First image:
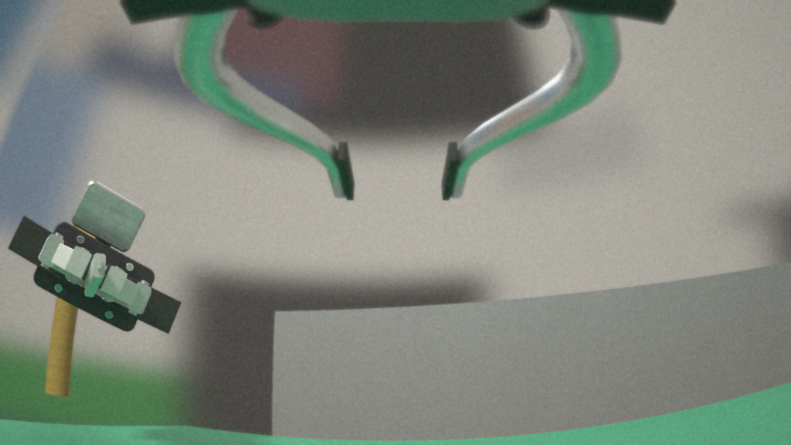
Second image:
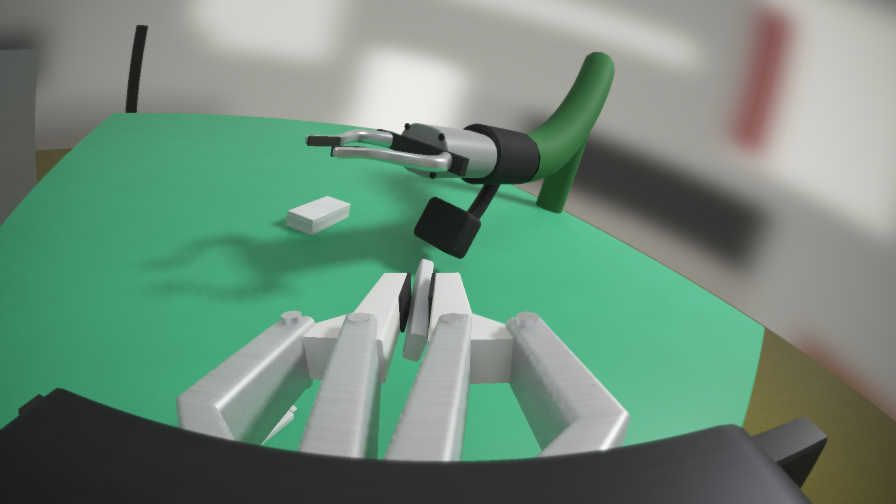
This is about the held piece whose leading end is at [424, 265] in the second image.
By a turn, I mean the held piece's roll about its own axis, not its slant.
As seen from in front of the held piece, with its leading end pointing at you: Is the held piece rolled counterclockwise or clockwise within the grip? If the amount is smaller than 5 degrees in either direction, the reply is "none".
counterclockwise

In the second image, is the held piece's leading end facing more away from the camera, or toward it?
away
